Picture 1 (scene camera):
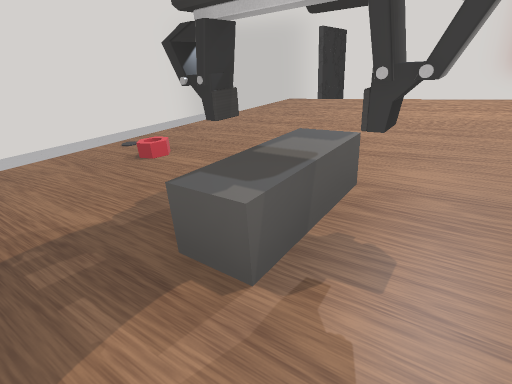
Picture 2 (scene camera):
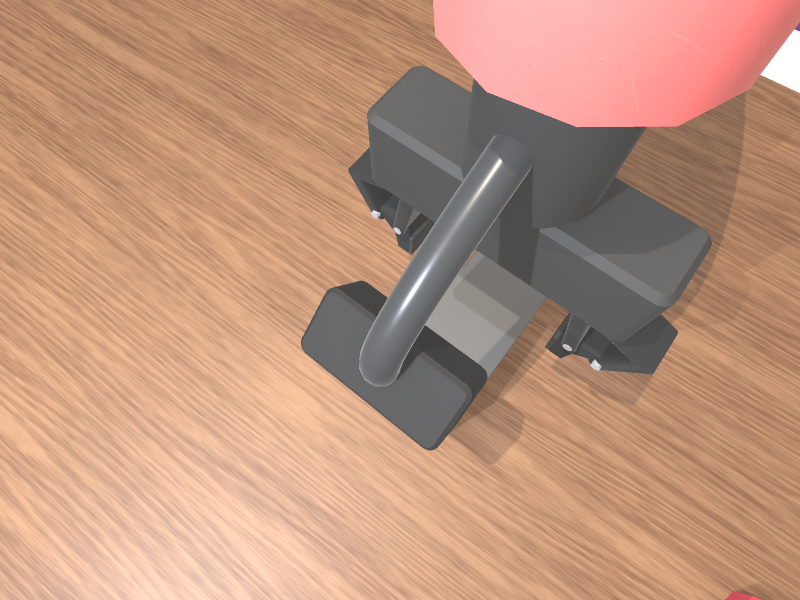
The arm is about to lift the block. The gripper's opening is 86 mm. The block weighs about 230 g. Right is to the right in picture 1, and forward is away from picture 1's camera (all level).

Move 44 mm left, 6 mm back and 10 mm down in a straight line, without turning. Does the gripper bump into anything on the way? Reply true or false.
false
